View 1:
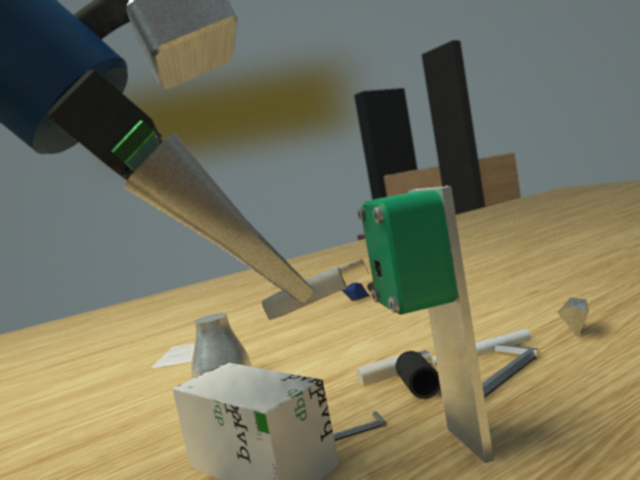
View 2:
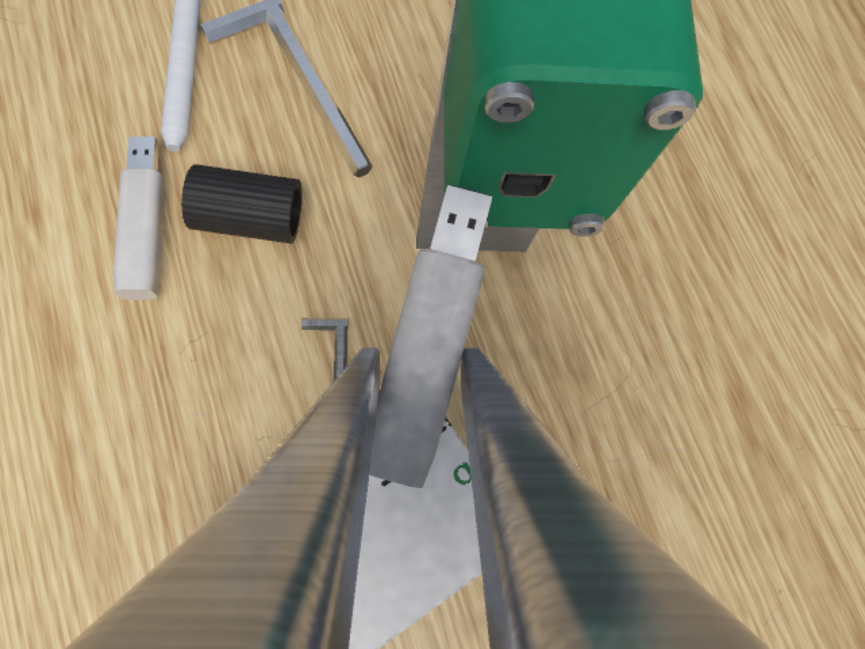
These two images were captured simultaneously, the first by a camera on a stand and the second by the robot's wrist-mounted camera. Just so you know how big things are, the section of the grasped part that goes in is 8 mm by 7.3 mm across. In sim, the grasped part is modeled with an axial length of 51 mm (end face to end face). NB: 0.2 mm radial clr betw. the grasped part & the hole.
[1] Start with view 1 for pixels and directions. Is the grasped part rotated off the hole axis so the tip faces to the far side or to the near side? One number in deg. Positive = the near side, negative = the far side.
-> +17
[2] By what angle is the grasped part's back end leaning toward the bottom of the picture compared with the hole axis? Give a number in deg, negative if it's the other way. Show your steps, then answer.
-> Tip at (365, 266)
50 mm back along its center line: (269, 308)
If it were straight, that would be at (260, 290)
The difference has a component of 20.6 px toward the bottom of the picture
At about 2.18 px/mm, that's 20.6 / 2.18 = 9.4 mm
Its back end leans asin(9.4 / 50) = 11° that way, so its tip points toward the top of the picture
=> +11
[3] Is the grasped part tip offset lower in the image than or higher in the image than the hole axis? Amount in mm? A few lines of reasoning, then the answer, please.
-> Tip at (365, 266), hole at (378, 268)
Gap along the axis ≈ 2.6 mm
Pushed straight in, it lands at (371, 265)
Its miss has a component of 5.0 px toward the top of the picture
Scale that way ≈ 2.18 px/mm
Offset = 5.0 / 2.18 = 2.3 mm
=> higher, 2.3 mm
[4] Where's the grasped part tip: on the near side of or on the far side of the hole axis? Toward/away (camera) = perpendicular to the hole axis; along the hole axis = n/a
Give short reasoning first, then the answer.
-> View 1: tip at (365, 266), hole at (378, 268)
View 2: tip at (469, 195), hole at (524, 185)
Let g be the gap along the axis, d the offset away from view 1's camera, and s the offset downward in view 1
s ≈ -2.3 mm
In view 1 it looks 5.4 mm out along the axis: 0.95 g + 0.3 d = 5.4
In view 2 it looks -9.7 mm across the axis (right is positive): -1.0 d - 0.06 s = -9.7
Solving: g = 2.6 mm, d = 9.8 mm
=> far side
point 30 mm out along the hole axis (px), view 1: (314, 283)
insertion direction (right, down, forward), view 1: [0.96, -0.20, 0.22]
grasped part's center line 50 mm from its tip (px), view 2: (395, 469)
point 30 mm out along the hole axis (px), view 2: (531, 346)
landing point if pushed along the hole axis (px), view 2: (469, 181)
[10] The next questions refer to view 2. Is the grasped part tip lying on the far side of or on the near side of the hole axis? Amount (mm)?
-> near side, 2.5 mm
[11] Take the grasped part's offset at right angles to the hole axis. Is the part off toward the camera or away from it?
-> toward
